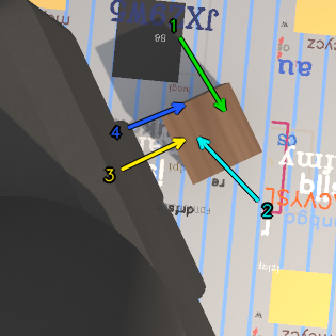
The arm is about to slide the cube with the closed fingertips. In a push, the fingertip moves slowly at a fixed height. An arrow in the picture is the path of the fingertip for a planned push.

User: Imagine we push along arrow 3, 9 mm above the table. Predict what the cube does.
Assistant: It slides along with almost no turn.
